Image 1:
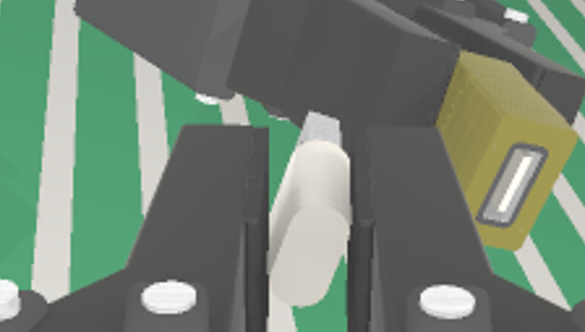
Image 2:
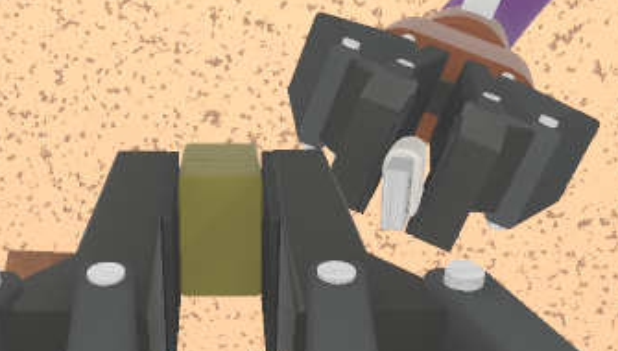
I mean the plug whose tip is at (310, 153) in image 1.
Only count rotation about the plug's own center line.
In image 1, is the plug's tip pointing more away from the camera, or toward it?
Away
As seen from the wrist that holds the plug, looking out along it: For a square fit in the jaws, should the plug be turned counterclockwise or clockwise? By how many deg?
Counterclockwise, 18°
